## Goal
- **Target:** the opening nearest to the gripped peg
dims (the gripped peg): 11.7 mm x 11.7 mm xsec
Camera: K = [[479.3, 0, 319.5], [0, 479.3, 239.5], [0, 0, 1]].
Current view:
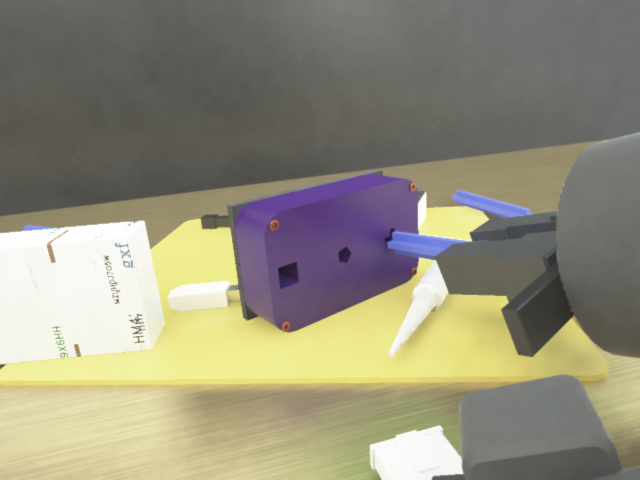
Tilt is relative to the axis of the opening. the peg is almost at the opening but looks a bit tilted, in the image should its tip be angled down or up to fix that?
its tip should be angled up.

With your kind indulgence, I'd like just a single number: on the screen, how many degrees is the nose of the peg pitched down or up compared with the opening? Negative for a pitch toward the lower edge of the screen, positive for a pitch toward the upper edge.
-5°

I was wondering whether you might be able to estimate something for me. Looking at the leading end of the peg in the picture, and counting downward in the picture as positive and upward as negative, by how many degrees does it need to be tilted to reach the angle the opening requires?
-5°

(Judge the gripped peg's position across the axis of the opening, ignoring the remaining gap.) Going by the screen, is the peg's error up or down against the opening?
The error is down on the screen.

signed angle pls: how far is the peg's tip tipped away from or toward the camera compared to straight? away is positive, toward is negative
+3°

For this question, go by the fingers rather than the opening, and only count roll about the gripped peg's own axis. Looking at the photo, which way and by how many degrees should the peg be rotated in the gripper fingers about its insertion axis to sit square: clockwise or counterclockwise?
counterclockwise, 9°

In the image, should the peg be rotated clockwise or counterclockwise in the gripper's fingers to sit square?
counterclockwise
